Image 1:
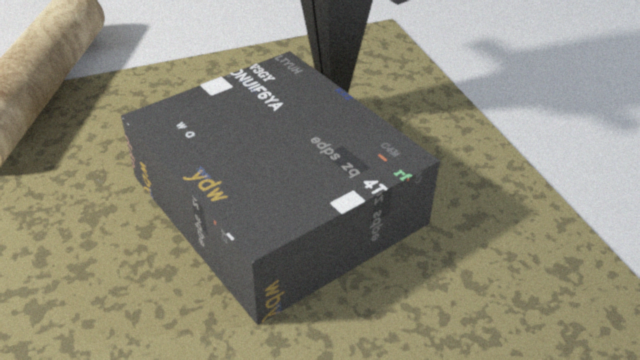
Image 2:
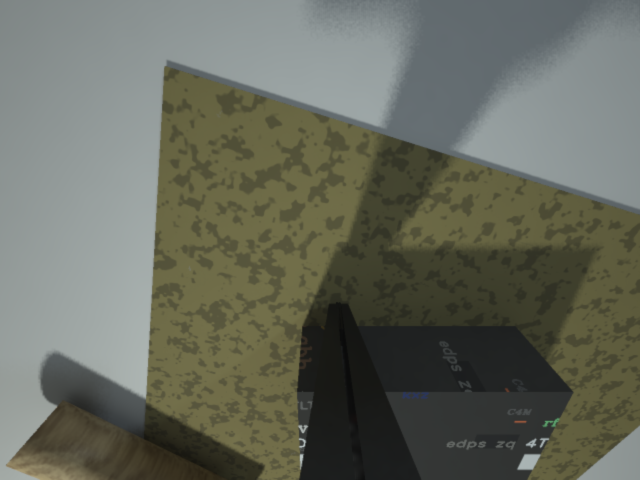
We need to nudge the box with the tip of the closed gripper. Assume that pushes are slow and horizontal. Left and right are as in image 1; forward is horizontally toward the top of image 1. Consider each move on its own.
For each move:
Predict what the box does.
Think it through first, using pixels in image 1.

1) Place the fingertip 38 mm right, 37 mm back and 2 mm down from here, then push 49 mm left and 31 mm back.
Center of mass: (275, 169)
Path: (396, 144) to (314, 179)
Looking along the push, its line passes 2 mm left of the center of mass.
That leaves almost no lever to turn it.
Answer: It slides along with almost no turn.

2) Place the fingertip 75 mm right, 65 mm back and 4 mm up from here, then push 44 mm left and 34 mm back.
Center of mass: (275, 169)
Path: (468, 167) to (394, 208)
Looking along the push, its line passes 53 mm left of the center of mass.
Pushing on the left turns it clockwise.
Answer: It slides, and turns clockwise by about 10° (seen from above).

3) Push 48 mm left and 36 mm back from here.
Center of mass: (275, 169)
Path: (333, 105) to (254, 140)
Looking along the push, its line passes 44 mm right of the center of mass.
Pushing on the right turns it counterclockwise.
Answer: It slides, and turns counterclockwise by about 25° (seen from above).

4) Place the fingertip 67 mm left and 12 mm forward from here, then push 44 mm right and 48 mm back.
Center of mass: (275, 169)
Path: (230, 93) to (295, 139)
Looking along the push, its line passes 36 mm left of the center of mass.
Pushing on the left turns it clockwise.
Answer: It slides, and turns clockwise by about 15° (seen from above).
